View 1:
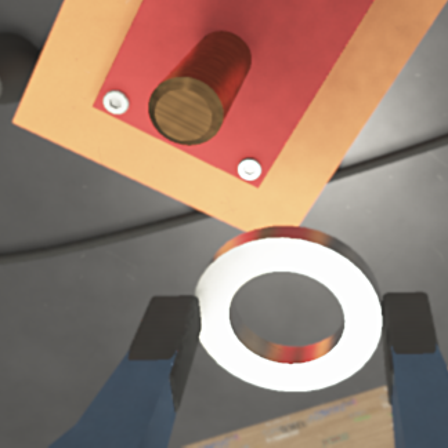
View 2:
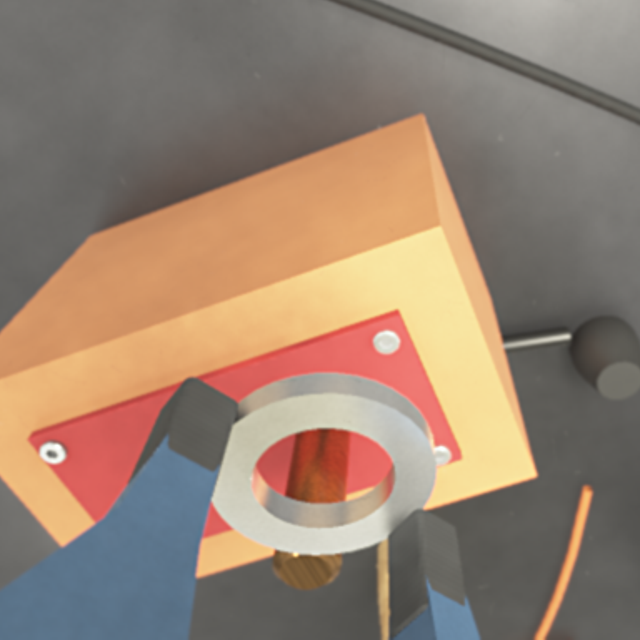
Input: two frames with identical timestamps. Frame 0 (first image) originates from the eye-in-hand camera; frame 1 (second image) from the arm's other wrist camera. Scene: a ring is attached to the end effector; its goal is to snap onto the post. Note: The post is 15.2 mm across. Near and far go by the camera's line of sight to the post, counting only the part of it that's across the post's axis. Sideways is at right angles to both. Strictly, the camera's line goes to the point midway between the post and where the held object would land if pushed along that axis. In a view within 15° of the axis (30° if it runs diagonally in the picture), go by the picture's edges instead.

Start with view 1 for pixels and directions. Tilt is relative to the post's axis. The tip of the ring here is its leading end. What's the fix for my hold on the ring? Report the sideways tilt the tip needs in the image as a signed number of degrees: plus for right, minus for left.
-5°

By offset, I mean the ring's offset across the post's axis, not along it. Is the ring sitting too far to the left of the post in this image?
No

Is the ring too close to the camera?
No.
